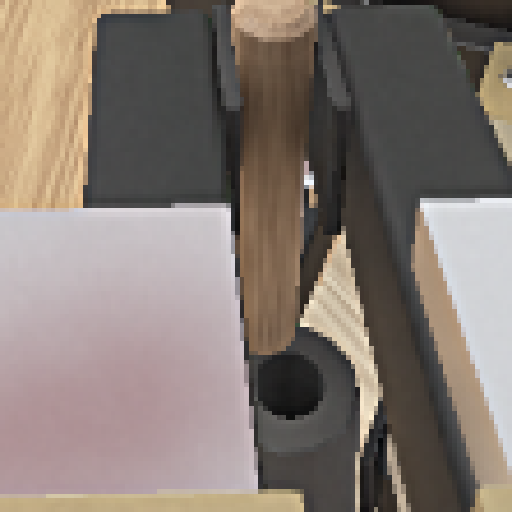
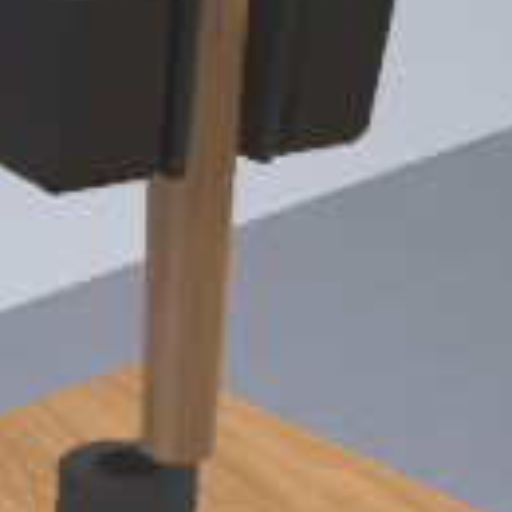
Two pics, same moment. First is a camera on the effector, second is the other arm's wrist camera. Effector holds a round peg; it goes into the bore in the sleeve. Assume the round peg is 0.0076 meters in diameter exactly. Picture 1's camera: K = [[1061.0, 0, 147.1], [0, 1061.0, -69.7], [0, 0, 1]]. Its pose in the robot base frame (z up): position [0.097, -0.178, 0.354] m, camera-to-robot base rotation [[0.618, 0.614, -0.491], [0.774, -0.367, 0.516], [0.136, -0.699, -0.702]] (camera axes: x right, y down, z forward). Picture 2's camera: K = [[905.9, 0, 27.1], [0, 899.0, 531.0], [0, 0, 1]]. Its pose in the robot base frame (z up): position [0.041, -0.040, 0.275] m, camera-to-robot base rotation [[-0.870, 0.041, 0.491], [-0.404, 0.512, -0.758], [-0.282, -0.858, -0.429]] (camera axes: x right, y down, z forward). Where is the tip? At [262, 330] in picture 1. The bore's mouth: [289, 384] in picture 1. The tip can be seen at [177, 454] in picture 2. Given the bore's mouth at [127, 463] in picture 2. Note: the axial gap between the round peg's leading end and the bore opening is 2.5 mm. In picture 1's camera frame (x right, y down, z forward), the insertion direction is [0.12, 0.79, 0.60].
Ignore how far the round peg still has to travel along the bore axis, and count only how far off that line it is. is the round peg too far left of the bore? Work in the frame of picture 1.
yes

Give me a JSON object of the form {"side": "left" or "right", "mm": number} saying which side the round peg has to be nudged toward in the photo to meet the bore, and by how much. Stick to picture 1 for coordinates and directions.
{"side": "right", "mm": 2.6}

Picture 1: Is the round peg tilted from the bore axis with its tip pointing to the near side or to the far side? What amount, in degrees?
3.3° to the near side

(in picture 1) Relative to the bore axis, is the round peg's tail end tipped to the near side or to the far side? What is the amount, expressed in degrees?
3.3° to the far side

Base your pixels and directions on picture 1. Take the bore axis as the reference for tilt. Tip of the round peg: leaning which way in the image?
Left

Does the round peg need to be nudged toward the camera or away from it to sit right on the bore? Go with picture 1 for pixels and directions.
Toward it

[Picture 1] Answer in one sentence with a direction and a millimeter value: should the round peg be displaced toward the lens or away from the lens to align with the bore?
It should be displaced 5.3 mm toward the lens.
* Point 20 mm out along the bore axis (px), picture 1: [282, 279]
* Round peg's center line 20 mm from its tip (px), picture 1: [266, 212]
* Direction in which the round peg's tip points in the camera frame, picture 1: [0.04, 0.83, 0.56]
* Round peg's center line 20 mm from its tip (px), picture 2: [186, 260]
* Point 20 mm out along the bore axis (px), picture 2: [138, 276]
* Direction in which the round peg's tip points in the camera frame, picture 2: [0.04, 0.85, 0.53]
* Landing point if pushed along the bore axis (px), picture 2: [175, 476]
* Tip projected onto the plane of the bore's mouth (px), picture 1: [263, 342]

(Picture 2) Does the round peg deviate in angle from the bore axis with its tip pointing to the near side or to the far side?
Far side

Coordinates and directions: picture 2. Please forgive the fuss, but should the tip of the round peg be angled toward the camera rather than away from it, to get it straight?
Yes
